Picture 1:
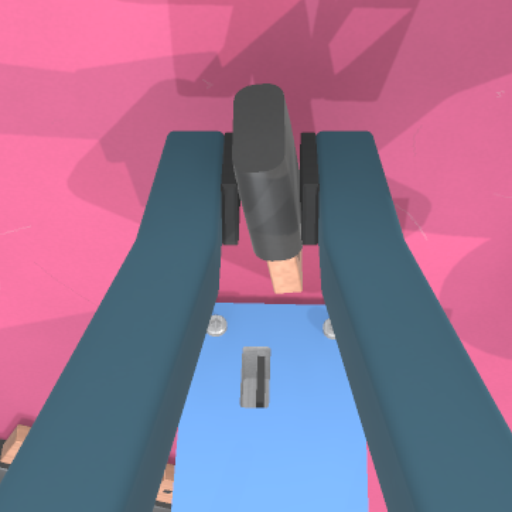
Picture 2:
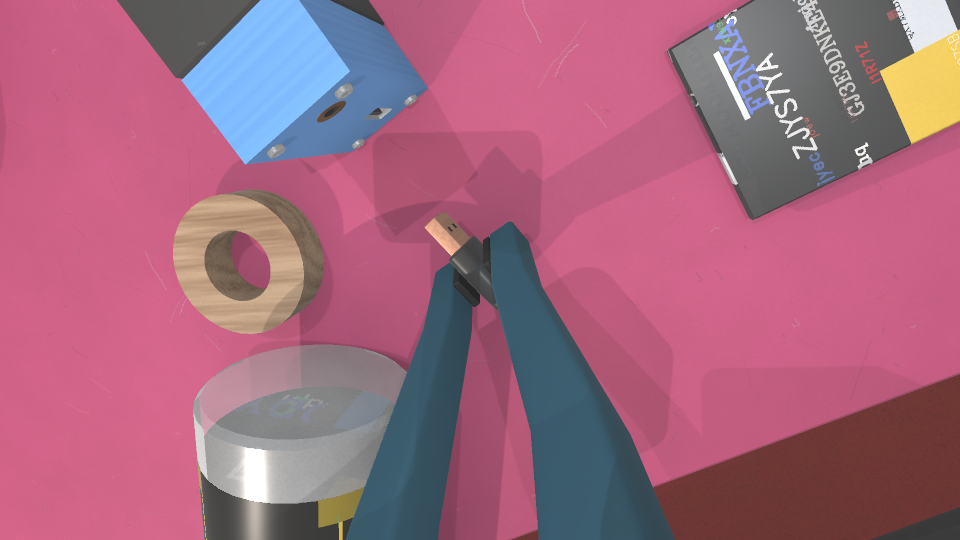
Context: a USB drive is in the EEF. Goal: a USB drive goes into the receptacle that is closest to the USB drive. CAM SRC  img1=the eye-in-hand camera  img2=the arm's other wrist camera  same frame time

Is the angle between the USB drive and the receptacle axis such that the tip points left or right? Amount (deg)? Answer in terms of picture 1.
right, 8 degrees
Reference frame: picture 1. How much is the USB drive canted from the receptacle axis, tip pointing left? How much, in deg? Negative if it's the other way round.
-8
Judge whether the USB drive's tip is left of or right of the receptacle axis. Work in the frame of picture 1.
right
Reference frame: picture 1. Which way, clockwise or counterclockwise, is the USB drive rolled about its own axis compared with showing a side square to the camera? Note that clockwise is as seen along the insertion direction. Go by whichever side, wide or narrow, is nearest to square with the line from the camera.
clockwise
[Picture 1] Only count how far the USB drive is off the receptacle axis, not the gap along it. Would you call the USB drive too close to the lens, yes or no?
No
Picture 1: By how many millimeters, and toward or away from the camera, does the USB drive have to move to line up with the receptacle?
1 mm toward the camera.
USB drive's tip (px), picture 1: x=288, y=262
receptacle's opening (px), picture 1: x=255, y=376
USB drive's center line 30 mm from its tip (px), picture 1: x=261, y=139
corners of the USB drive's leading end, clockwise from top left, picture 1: x=274, y=233, x=301, y=231, x=302, y=292, x=274, y=294
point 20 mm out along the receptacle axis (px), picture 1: x=254, y=317
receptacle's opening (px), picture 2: x=378, y=113
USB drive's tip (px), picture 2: x=434, y=218
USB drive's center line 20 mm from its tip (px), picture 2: x=479, y=266
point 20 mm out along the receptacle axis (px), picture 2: x=419, y=170
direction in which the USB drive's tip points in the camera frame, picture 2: [-0.69, -0.73, -0.06]
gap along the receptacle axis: 34 mm
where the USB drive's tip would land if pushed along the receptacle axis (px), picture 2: x=366, y=125
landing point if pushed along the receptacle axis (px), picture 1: x=285, y=370
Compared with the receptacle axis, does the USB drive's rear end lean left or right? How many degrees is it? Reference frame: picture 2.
right, 8 degrees
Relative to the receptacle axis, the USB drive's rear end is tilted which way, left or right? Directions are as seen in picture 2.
right
